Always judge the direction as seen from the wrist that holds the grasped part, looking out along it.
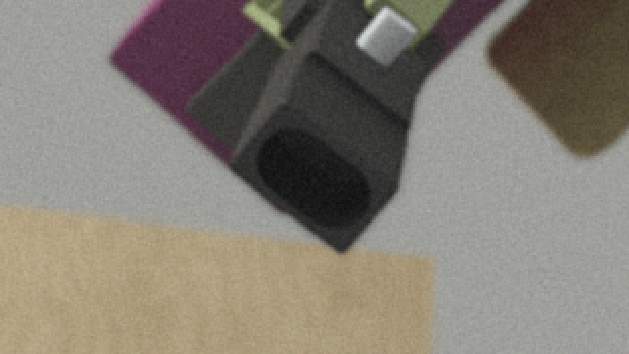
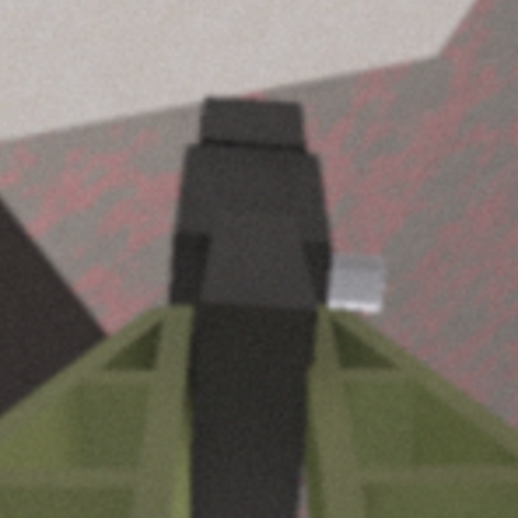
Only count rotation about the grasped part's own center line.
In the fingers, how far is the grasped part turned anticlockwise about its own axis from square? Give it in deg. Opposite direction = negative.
-5

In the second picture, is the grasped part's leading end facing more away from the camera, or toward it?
away
